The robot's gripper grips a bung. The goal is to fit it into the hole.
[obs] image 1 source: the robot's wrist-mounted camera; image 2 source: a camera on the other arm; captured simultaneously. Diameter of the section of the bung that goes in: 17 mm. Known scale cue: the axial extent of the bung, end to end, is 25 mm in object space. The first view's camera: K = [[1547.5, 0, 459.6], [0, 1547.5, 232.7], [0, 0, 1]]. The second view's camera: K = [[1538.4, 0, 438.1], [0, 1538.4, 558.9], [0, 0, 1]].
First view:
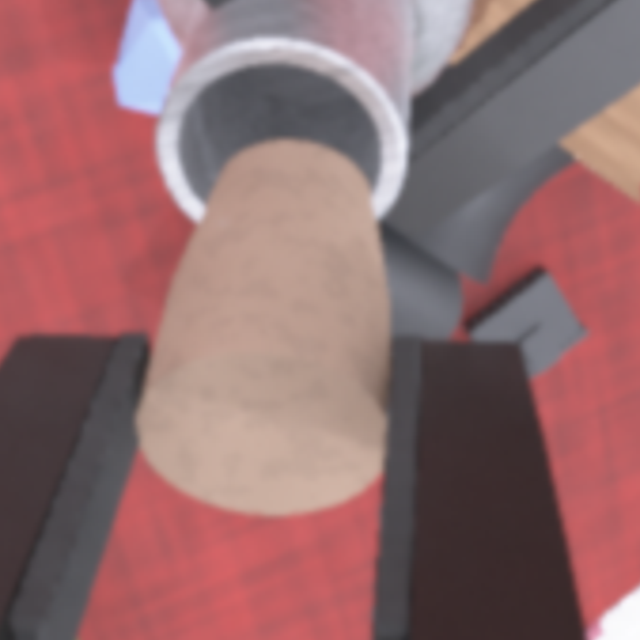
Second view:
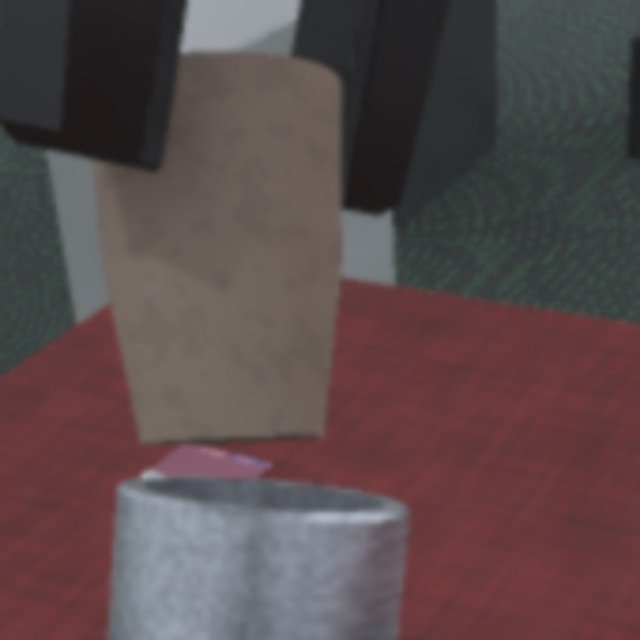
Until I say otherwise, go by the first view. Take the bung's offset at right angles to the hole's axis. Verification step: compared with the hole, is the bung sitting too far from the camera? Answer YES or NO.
YES
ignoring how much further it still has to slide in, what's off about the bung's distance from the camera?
it's too far
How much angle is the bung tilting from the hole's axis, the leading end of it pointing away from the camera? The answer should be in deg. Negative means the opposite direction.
-9.5
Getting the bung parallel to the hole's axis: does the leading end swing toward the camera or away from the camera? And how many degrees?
Away, 9.5°
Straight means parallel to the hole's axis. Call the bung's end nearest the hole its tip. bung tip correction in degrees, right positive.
1.8
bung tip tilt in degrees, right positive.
-1.8
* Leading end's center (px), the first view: [294, 200]
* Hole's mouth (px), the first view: [280, 154]
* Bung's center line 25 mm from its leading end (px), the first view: [264, 436]
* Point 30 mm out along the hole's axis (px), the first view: [236, 379]
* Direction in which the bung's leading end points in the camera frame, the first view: [0.01, -0.68, 0.73]
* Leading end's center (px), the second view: [232, 440]
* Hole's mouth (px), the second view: [265, 494]
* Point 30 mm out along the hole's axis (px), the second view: [299, 66]
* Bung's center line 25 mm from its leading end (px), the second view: [213, 88]
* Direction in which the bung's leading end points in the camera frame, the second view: [0.05, 1.00, 0.05]
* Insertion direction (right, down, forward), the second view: [-0.09, 0.99, 0.14]
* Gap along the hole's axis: 3.6 mm
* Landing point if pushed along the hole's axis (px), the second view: [228, 490]
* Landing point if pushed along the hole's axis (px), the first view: [298, 177]
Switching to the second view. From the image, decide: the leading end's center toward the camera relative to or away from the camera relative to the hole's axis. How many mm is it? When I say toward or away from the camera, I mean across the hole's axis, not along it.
Away, 0.4 mm
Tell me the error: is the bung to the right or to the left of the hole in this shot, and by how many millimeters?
To the left, 2.6 millimeters
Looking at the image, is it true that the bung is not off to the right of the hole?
Yes
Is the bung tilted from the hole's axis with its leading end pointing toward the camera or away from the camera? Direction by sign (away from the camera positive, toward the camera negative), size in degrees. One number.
-6.3
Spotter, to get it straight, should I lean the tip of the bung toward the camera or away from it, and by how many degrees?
Away from the camera, 6.3°
